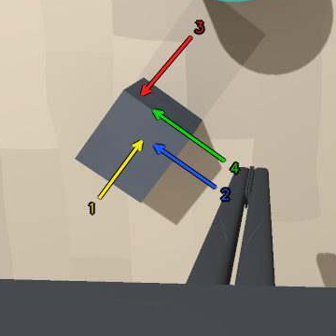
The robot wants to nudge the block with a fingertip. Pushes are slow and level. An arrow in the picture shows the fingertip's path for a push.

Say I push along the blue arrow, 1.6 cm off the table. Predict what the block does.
It slides along with almost no turn.
